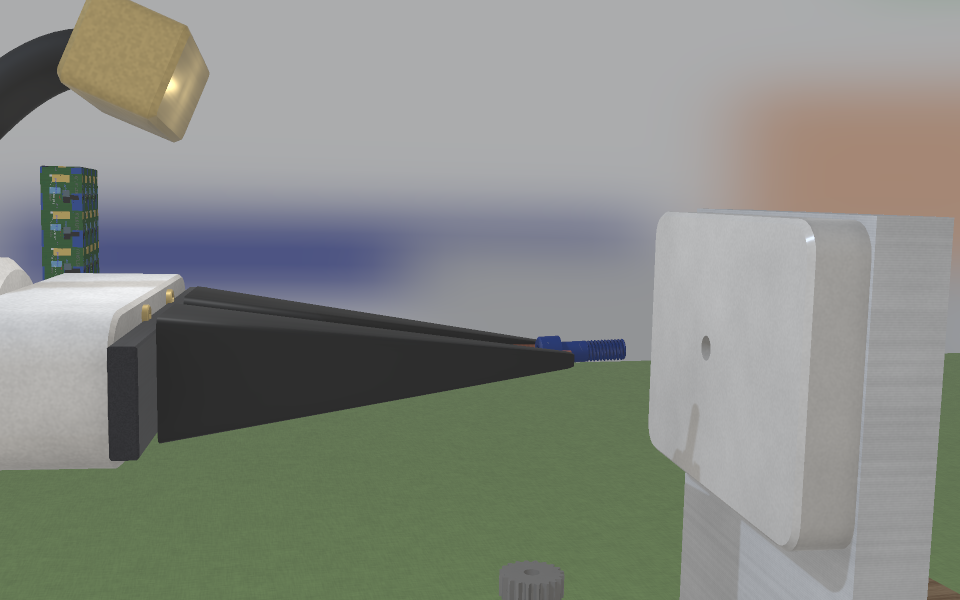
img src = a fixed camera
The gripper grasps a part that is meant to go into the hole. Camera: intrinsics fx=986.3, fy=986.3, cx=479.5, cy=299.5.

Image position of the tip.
(623, 349)
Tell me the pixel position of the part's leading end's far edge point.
(620, 349)
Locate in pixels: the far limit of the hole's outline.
(701, 348)
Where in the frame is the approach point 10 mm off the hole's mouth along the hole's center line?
(671, 348)
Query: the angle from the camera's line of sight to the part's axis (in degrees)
74°
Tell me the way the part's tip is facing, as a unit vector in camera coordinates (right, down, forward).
[0.99, -0.04, 0.14]
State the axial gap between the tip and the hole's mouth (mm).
24 mm
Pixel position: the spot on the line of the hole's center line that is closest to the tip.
(622, 348)
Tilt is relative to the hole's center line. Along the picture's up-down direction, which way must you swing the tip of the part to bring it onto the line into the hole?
Downward
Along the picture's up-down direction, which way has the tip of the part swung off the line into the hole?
Upward
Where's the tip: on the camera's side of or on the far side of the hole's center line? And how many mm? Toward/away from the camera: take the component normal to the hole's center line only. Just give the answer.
0 mm
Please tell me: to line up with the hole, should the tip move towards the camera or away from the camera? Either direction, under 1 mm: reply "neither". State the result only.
neither
